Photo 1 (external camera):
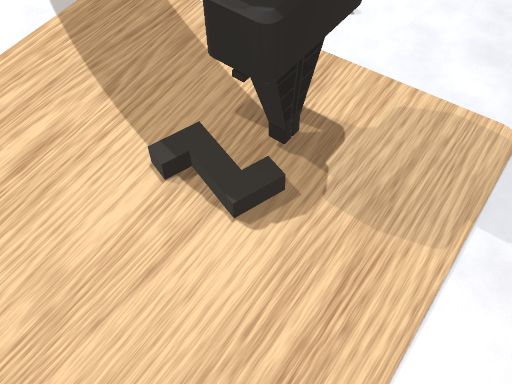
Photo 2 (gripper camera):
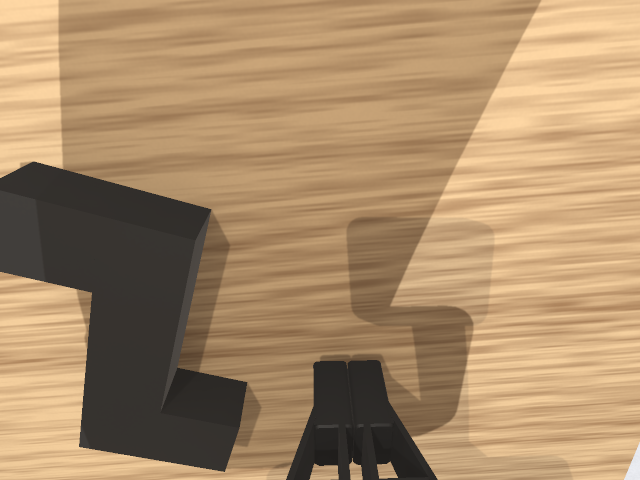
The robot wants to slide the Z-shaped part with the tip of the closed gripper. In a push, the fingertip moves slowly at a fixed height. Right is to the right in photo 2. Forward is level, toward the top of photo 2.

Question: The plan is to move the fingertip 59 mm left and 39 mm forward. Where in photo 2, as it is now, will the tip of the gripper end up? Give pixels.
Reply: (128, 273)

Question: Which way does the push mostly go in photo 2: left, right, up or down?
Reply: left

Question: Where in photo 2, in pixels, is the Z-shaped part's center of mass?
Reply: (141, 335)

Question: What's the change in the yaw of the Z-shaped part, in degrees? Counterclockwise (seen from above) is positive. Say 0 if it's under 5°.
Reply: 28

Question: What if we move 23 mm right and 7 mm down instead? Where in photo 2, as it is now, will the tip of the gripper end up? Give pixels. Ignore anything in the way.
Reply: (414, 362)

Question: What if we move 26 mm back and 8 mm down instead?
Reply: (342, 417)

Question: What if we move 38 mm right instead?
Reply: (466, 376)
